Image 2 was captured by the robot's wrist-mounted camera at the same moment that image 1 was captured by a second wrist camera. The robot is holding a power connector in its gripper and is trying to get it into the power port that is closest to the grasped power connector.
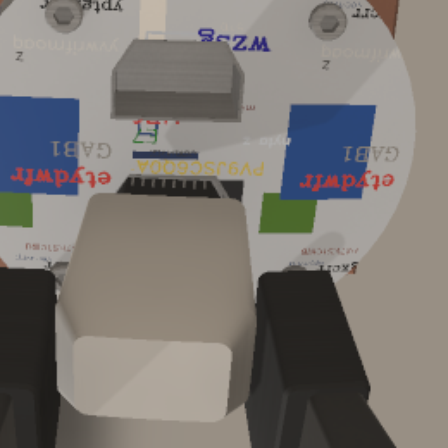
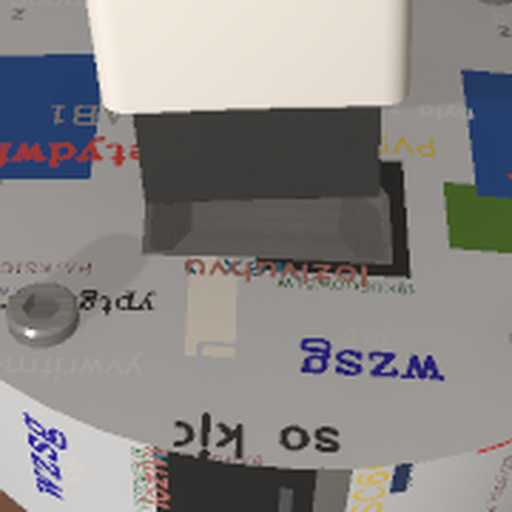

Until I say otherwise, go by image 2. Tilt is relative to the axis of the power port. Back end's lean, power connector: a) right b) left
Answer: b

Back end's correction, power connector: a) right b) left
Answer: a

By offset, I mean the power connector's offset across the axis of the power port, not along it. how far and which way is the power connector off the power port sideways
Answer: 0.8 mm left

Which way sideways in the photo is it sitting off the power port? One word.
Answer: left

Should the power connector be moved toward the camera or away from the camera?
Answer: toward the camera

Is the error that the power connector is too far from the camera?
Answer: Yes

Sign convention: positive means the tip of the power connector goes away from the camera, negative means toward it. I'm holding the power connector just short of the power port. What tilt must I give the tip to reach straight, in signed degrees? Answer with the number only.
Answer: 6.1

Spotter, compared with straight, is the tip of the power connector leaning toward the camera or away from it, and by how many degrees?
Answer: Toward the camera, 6.1°

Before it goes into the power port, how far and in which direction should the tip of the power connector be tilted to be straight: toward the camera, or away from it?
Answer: 6.1° away from the camera
